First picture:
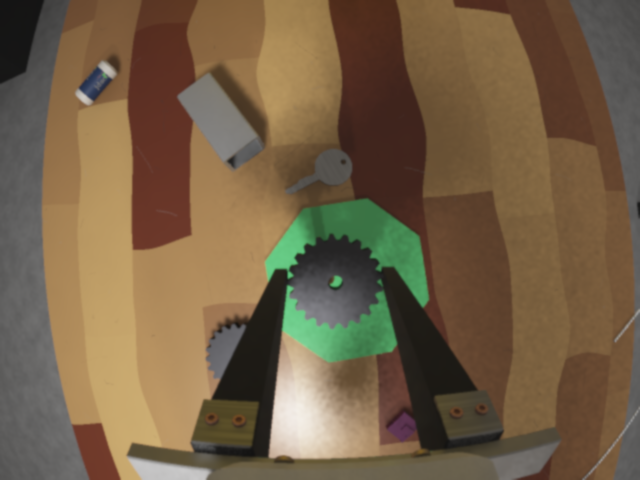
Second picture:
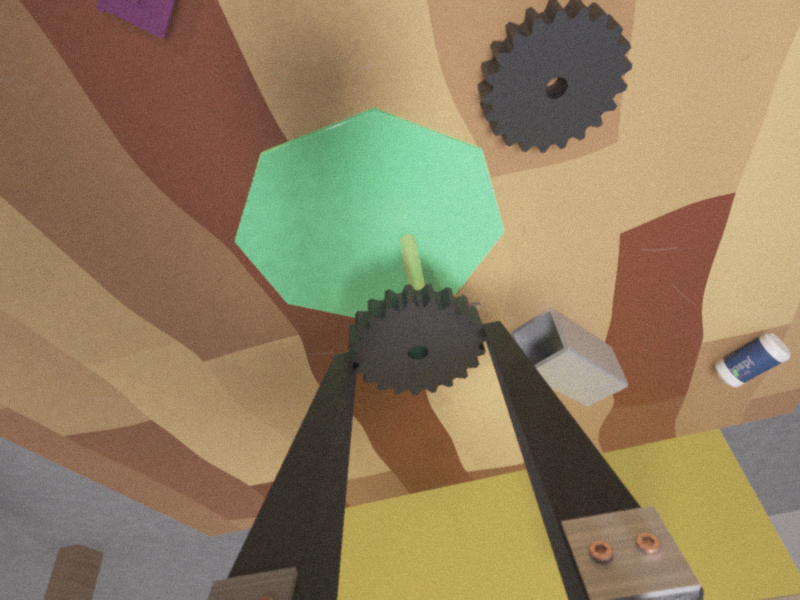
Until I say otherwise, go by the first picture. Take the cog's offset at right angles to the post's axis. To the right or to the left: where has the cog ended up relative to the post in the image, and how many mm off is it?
To the right, 3.3 mm

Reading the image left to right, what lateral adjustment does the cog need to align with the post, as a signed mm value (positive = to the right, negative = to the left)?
-3.3 mm

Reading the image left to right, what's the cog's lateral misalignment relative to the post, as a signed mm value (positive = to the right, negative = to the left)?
+3.3 mm

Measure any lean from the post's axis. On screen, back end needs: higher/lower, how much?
Higher, 7°

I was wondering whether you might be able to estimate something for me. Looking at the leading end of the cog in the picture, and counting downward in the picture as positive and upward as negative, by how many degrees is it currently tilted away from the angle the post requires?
-7°
